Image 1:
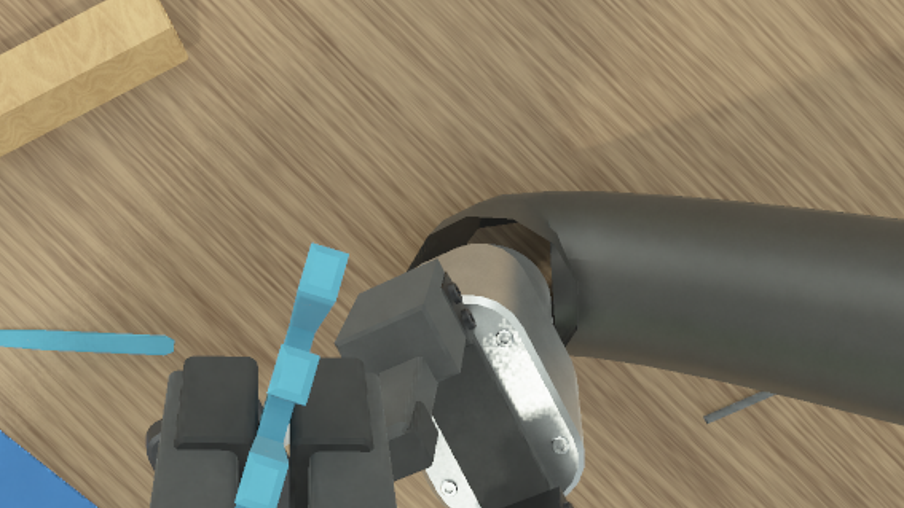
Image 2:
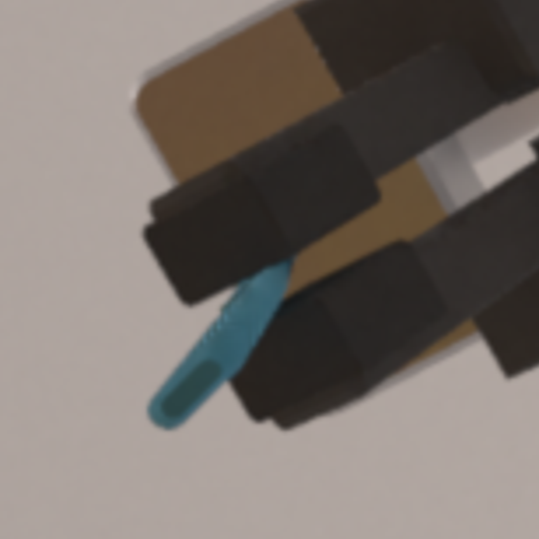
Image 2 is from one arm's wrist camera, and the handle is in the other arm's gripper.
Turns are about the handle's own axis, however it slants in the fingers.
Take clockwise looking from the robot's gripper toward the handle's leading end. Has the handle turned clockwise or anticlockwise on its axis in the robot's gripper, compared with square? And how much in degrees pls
16.5° clockwise

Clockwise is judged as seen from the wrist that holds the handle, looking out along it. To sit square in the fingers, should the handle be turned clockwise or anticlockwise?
anticlockwise

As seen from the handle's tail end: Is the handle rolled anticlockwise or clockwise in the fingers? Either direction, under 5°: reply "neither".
clockwise
